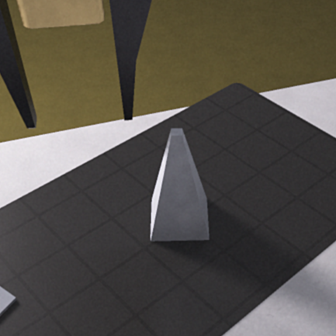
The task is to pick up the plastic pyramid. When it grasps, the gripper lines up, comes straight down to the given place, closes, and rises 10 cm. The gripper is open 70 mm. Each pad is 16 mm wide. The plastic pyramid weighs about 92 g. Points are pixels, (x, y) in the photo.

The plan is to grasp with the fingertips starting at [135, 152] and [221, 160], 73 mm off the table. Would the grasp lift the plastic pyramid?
Yes
